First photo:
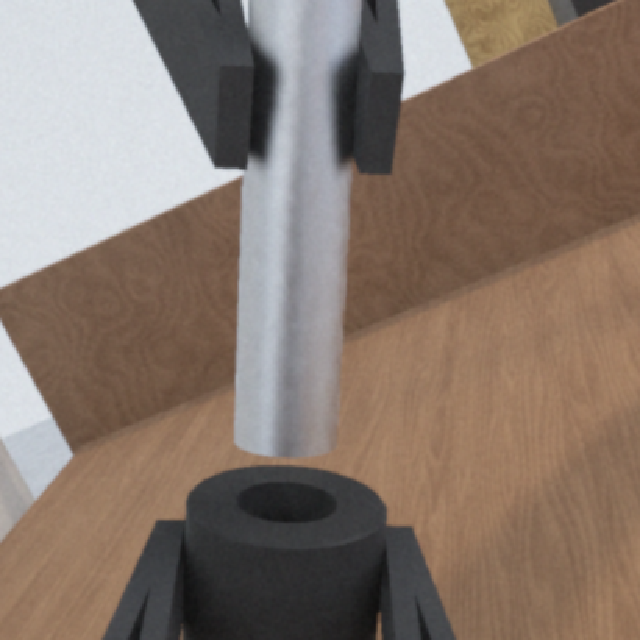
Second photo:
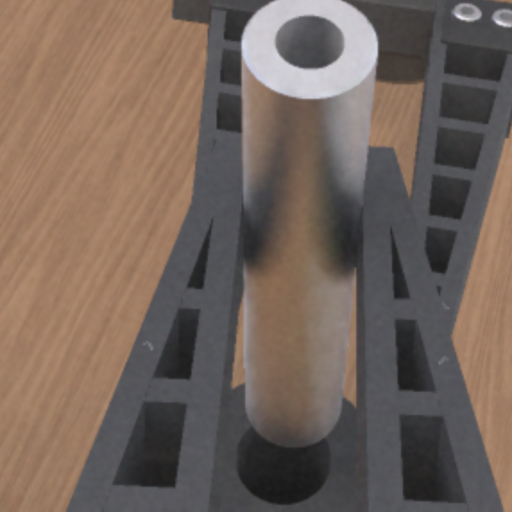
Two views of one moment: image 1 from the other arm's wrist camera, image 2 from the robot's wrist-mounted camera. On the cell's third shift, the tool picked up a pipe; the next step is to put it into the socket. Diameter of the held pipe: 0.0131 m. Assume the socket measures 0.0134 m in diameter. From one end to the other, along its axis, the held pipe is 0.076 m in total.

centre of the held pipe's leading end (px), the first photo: (285, 442)
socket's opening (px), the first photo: (286, 501)
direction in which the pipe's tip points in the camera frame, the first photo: [-0.05, 0.97, 0.24]
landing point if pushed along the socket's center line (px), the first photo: (281, 512)
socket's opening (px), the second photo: (283, 458)
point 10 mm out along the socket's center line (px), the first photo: (290, 430)
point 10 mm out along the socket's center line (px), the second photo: (284, 421)
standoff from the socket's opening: 9.7 mm
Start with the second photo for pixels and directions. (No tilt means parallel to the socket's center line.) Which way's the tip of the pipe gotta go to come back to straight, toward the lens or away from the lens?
Toward
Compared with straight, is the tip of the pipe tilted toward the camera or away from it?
The tip is tilted 4° away from the camera.
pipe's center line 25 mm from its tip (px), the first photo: (294, 245)
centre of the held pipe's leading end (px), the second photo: (293, 401)
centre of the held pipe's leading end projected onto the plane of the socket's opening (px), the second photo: (291, 437)
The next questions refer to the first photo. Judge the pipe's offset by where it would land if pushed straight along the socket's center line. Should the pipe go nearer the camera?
No
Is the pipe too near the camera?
Yes
